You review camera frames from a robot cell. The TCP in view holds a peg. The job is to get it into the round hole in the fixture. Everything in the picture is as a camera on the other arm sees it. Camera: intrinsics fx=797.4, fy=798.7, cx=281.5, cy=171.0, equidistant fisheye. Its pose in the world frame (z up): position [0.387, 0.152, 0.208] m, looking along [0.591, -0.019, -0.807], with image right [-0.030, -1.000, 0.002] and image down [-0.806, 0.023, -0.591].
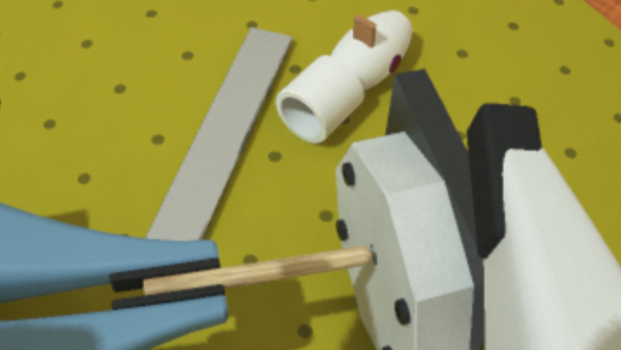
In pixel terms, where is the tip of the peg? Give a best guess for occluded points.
(371, 254)
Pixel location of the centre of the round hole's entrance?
(373, 254)
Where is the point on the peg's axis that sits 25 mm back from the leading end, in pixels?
(268, 271)
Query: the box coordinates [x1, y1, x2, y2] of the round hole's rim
[370, 244, 377, 265]
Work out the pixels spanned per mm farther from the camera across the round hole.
1.0
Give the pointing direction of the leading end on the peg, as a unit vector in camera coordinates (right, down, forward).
[0.98, -0.15, 0.11]
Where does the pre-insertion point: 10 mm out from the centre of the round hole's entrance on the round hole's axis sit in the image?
(334, 264)
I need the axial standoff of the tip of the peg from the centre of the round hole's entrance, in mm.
1
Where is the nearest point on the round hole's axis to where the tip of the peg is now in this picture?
(369, 255)
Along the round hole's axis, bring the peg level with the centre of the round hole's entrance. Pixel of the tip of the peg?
(375, 253)
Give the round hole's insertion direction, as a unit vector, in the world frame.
[0.23, -0.97, 0.00]
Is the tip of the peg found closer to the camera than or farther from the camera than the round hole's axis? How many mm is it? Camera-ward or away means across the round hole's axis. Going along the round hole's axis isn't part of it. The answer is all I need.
2 mm closer
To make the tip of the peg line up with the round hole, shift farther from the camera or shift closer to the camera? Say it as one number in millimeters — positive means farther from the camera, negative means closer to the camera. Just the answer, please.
+2
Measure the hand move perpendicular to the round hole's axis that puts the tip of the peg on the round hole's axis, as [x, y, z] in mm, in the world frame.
[0.8, 0.2, -2.2]
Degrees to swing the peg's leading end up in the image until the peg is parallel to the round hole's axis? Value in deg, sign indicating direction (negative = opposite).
+4
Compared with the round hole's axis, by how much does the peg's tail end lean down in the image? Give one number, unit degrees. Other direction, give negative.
-4
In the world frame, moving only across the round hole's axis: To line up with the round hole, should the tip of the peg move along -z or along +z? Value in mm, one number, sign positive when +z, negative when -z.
-2
